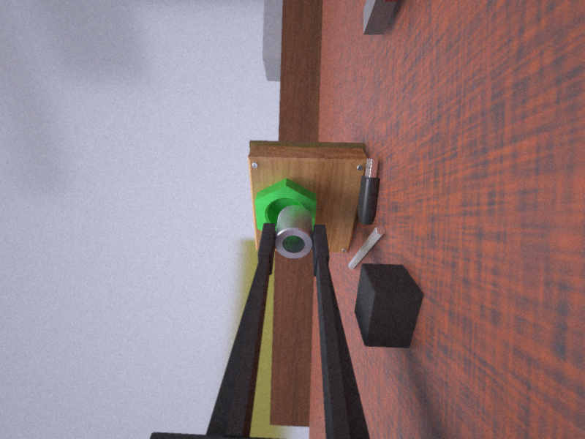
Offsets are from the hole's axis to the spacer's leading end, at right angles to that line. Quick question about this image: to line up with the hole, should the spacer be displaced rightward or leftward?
It should be displaced leftward.
